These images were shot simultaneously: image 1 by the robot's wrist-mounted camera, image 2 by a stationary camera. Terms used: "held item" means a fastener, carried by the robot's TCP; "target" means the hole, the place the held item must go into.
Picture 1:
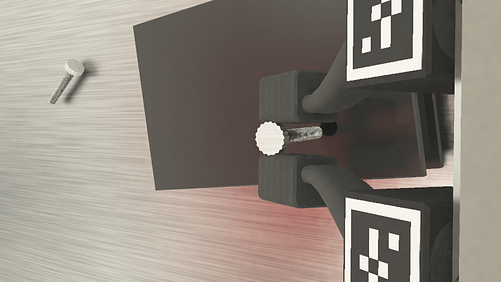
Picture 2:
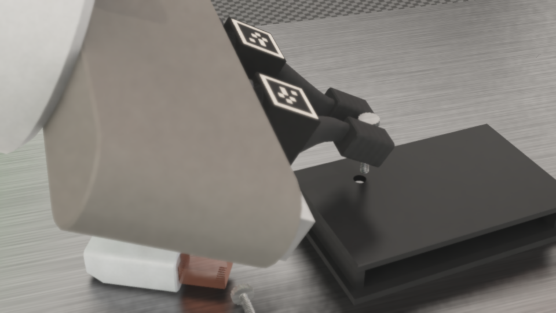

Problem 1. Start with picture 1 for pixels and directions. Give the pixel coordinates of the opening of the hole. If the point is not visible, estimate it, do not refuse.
(328, 126)
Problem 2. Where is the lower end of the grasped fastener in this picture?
(317, 132)
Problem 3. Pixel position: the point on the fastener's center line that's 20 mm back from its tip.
(274, 137)
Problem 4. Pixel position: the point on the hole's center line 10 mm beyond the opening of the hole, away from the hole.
(309, 130)
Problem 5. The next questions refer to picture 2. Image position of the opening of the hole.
(359, 178)
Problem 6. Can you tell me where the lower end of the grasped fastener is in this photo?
(364, 171)
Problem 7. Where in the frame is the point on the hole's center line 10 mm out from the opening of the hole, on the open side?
(361, 155)
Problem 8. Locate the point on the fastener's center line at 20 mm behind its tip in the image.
(368, 123)
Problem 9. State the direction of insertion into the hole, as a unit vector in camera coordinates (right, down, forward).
[0.00, 0.82, 0.57]
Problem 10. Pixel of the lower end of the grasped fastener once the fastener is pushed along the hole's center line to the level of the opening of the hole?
(363, 176)
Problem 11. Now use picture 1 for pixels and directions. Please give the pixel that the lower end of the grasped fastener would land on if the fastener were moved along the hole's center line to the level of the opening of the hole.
(321, 131)
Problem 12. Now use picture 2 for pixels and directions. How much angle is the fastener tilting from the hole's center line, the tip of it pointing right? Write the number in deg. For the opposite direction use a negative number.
0
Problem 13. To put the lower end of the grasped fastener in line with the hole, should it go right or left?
left
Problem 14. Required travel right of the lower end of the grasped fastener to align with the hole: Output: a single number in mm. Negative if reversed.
-1.3
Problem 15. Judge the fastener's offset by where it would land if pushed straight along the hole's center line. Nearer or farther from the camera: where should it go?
nearer
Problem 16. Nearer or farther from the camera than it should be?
farther
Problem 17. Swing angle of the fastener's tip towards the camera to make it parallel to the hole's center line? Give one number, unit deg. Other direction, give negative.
2
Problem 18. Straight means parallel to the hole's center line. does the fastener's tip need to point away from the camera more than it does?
no
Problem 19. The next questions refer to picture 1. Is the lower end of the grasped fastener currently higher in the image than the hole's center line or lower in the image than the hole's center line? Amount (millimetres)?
lower, 0.8 mm
